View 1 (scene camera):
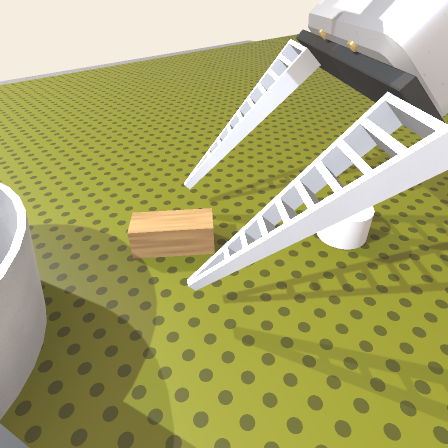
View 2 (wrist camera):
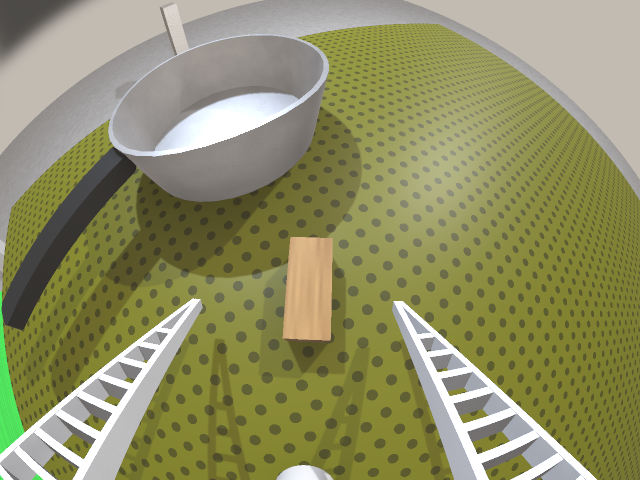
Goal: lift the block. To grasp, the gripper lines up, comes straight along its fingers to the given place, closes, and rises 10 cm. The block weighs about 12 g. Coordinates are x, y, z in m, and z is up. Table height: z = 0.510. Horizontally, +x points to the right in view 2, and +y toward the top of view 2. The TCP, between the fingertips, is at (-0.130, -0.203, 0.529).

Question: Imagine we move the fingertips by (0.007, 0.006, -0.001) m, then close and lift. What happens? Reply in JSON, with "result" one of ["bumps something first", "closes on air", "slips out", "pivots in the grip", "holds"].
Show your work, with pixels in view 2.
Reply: Open fingertips: (217, 294) and (405, 294)
Their height above the table: 0.018 m
Way in: clear.
The fingers overlap it by 0.005 m from their tips.
Width at the pads: 0.020 m
Once gripped, the pads press on it head-on.
Weight: about 12 g
Center of mass: (309, 291)
The pads can hold that.
Answer: {"result": "holds"}
